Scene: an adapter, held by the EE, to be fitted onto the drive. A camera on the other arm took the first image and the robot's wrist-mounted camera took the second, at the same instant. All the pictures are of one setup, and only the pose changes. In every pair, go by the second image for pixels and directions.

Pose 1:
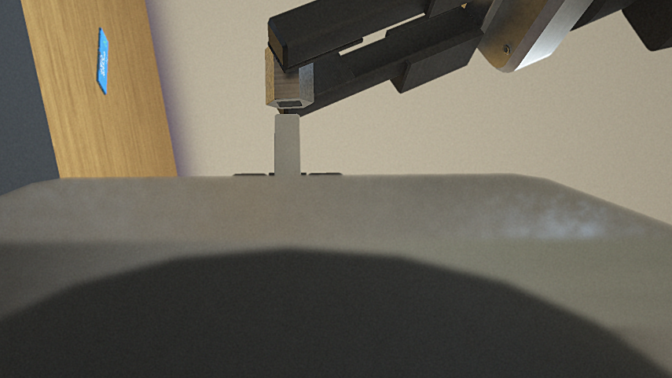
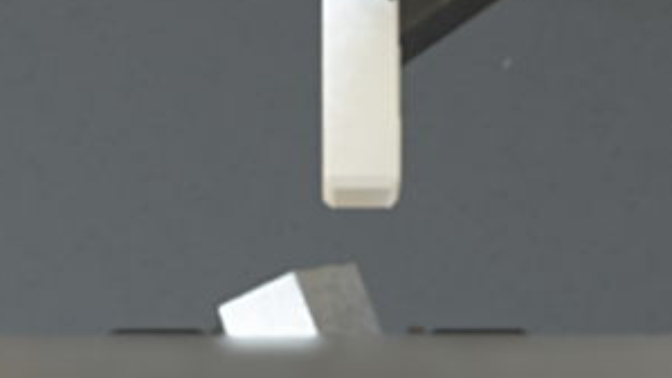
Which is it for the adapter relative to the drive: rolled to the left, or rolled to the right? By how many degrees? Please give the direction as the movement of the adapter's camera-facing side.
8 degrees right

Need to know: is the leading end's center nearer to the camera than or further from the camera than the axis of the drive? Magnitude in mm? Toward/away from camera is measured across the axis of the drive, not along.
1 mm nearer

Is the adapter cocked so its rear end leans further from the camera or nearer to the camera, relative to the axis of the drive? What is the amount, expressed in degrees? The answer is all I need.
1 degree further
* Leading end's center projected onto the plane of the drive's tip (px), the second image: (283, 195)

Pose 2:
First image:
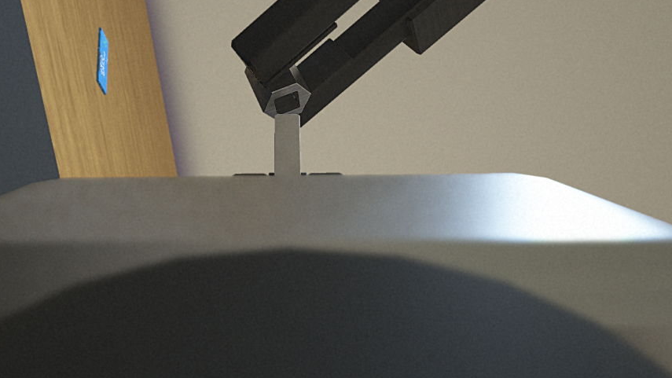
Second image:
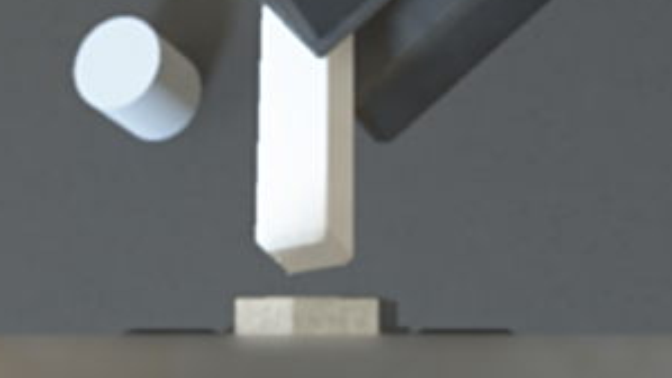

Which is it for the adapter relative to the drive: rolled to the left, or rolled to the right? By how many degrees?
6 degrees right

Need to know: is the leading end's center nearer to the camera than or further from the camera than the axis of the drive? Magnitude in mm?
1 mm nearer

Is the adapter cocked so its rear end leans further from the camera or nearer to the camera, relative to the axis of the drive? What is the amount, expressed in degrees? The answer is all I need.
22 degrees further
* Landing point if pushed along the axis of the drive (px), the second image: (318, 254)

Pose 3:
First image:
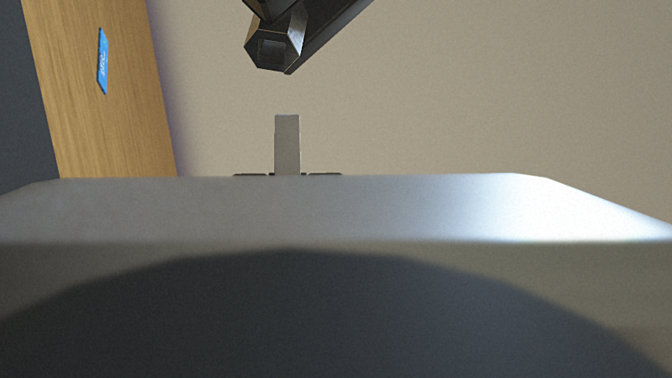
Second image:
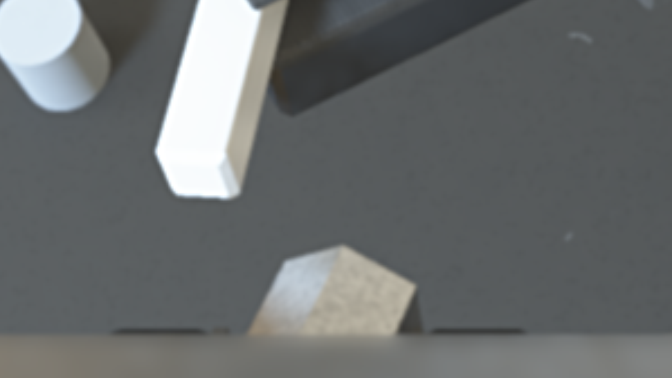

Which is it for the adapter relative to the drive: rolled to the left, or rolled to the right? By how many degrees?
4 degrees left

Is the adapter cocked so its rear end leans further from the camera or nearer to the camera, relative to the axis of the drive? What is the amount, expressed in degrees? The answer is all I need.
6 degrees nearer
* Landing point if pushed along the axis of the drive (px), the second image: (372, 213)

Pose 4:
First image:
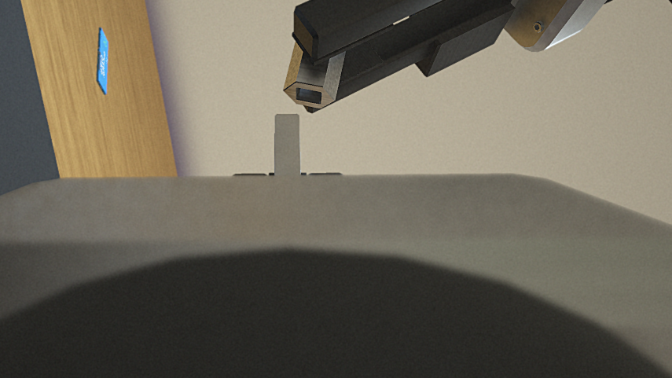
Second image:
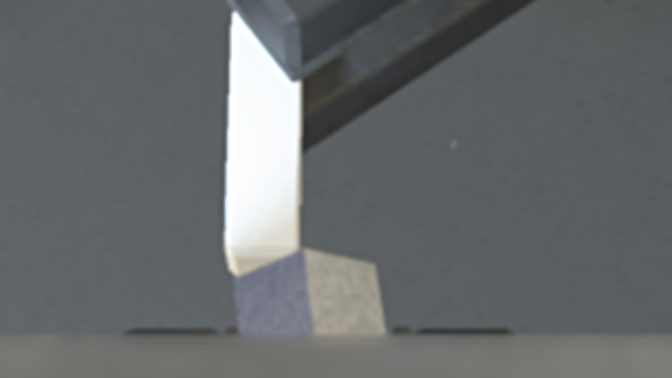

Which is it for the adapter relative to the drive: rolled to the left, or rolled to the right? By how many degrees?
0 degrees

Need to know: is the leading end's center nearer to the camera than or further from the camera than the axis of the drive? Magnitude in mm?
8 mm nearer

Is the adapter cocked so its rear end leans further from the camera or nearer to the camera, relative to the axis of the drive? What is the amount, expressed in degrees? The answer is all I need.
14 degrees nearer
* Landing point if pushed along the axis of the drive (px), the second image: (305, 245)

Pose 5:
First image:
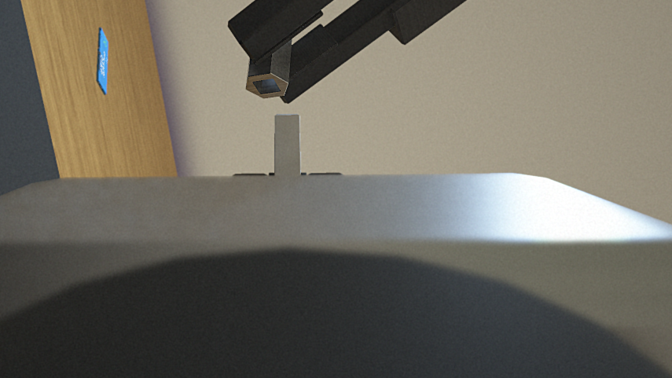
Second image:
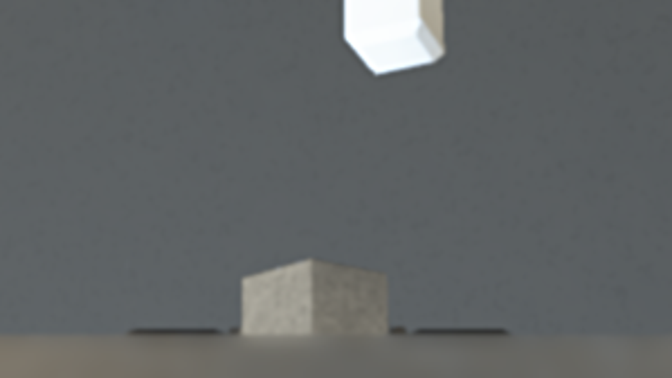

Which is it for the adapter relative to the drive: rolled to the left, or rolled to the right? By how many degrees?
19 degrees right

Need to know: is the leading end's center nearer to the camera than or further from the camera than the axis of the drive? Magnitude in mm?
13 mm further

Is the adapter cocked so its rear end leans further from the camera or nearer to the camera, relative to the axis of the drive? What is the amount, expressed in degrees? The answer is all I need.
4 degrees nearer
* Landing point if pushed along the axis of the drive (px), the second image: (316, 105)

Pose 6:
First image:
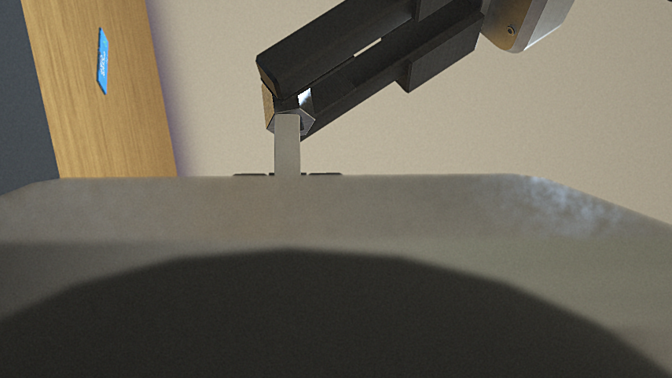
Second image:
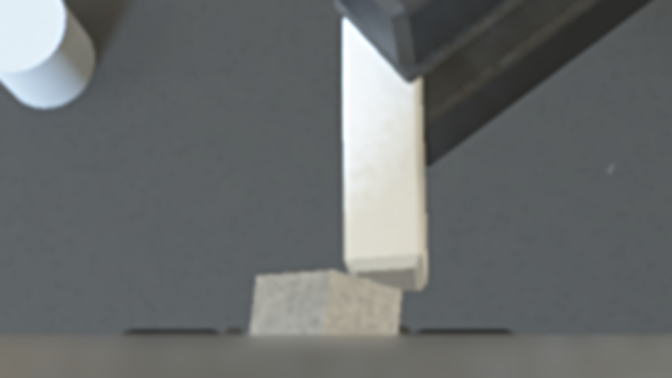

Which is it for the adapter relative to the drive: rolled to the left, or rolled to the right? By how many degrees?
9 degrees right

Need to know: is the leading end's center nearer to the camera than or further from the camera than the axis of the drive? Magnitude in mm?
1 mm nearer

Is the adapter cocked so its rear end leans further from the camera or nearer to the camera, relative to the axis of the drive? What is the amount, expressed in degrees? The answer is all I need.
7 degrees further
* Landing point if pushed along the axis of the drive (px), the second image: (329, 279)
